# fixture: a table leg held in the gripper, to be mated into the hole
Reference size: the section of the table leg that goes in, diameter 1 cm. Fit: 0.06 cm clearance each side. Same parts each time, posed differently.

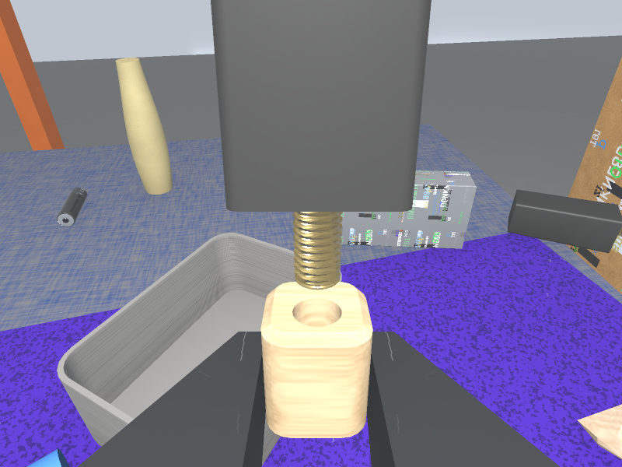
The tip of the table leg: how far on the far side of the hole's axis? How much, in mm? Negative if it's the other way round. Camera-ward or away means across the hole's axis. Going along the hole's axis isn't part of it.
-1.9
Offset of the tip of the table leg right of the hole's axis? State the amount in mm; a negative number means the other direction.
0.0
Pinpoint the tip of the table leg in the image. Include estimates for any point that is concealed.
(317, 278)
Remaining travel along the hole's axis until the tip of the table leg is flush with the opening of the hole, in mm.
9.8 mm

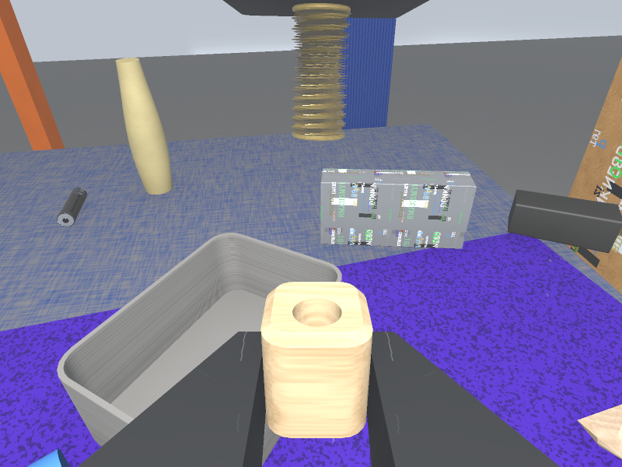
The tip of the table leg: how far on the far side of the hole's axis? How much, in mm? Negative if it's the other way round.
-1.7
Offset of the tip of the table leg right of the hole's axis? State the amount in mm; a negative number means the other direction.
0.0
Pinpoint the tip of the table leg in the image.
(318, 136)
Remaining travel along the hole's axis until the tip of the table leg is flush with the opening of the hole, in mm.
39.4 mm

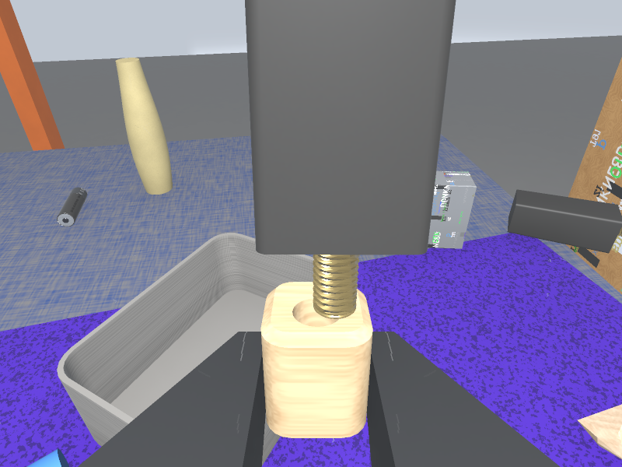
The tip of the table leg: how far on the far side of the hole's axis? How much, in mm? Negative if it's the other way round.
0.6
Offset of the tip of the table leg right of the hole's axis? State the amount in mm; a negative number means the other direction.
3.9
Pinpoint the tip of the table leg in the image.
(334, 307)
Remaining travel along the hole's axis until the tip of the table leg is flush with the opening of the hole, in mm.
0.9 mm

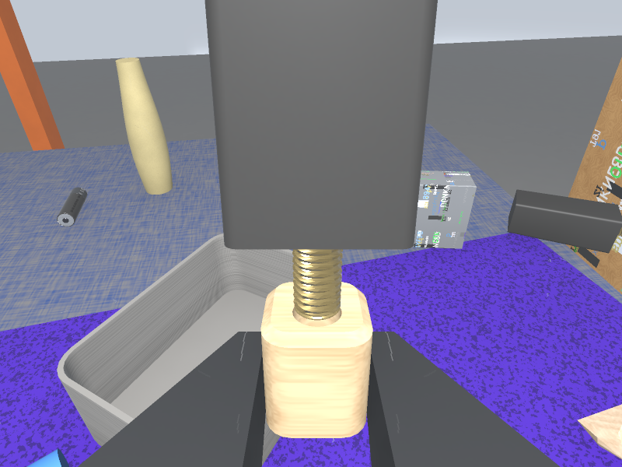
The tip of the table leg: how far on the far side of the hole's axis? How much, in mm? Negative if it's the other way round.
-5.4
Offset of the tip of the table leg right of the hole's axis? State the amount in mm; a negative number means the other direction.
0.0
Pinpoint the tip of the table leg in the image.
(317, 307)
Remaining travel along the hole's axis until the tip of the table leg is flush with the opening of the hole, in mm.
4.9 mm

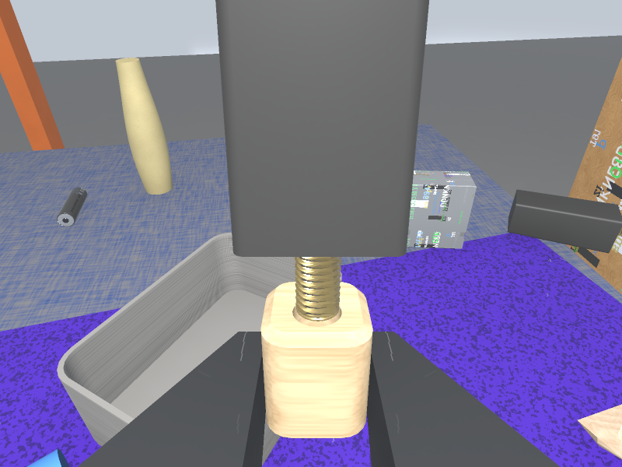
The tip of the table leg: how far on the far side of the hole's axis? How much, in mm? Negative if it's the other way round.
-0.4
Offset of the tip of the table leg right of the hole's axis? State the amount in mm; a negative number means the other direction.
0.1
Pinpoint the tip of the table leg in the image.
(317, 309)
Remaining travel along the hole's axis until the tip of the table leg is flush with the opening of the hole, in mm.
1.0 mm

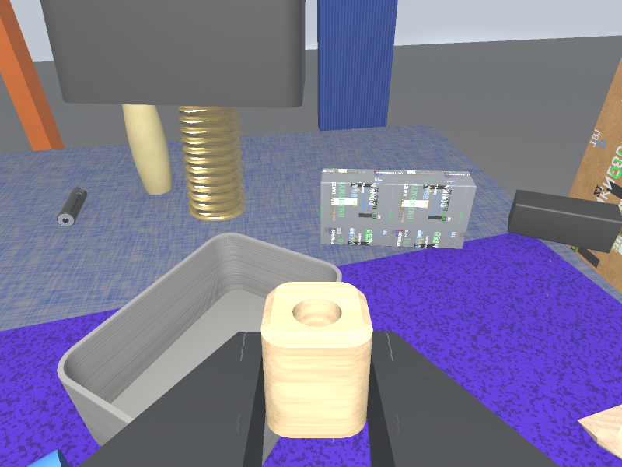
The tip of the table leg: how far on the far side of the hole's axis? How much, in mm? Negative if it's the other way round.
-6.9
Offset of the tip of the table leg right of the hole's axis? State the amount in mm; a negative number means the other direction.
-18.8
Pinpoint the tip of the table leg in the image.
(217, 210)
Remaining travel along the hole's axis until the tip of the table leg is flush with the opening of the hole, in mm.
27.7 mm

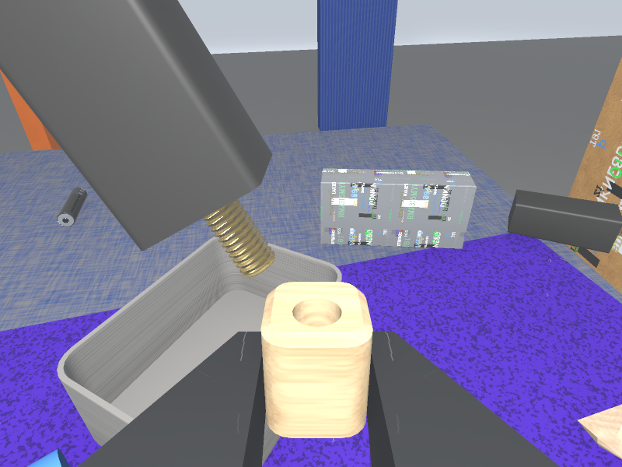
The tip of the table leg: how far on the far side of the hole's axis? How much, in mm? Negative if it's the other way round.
15.6
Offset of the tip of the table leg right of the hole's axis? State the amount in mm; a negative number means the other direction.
-13.3
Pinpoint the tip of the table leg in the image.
(259, 265)
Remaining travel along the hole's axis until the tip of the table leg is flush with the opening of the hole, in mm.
3.7 mm

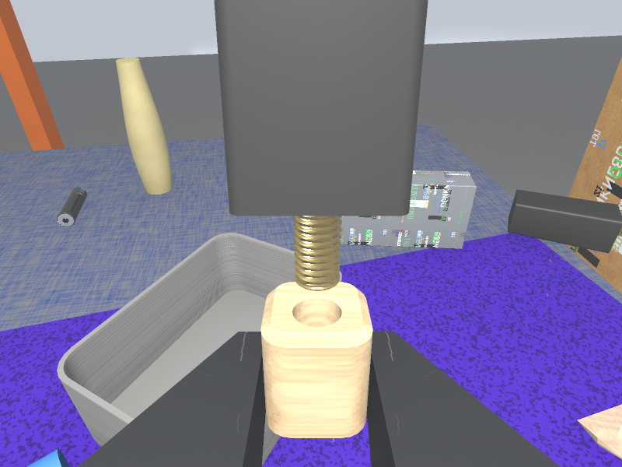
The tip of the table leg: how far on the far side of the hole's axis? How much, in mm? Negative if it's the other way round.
0.0
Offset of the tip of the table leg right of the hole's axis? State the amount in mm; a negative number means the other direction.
0.0
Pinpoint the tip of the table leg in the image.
(317, 279)
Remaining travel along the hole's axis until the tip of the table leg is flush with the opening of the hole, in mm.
8.3 mm
